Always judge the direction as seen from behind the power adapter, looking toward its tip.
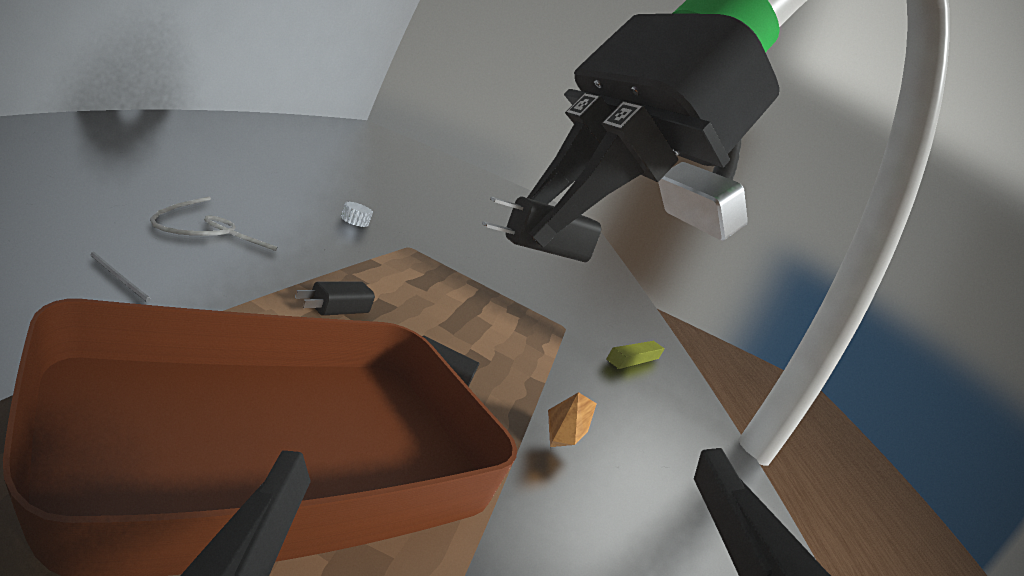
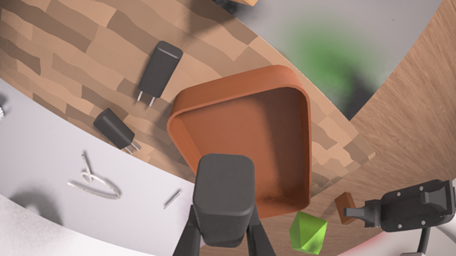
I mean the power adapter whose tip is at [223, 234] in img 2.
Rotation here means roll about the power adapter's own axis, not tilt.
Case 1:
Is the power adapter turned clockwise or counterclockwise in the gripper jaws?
clockwise

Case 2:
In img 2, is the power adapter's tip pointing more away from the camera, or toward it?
away

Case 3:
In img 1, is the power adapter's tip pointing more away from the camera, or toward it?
toward
